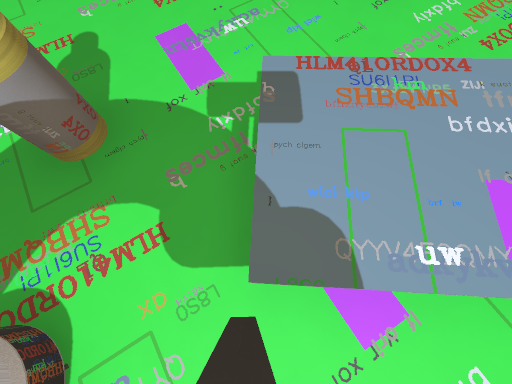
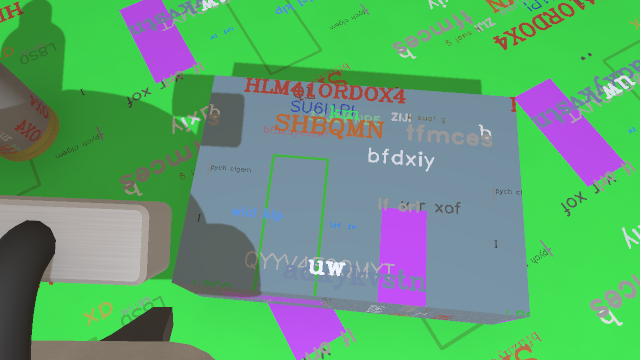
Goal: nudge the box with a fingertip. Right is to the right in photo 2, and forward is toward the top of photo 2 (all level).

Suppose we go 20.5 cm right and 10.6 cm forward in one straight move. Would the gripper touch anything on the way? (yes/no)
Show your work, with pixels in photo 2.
Path of the gripper's tip: (164, 315) to (494, 146)
Height above the table: 6.5 cm to 6.5 cm
After 2.8 cm, a finger hits the box at (216, 286).
Answer: yes
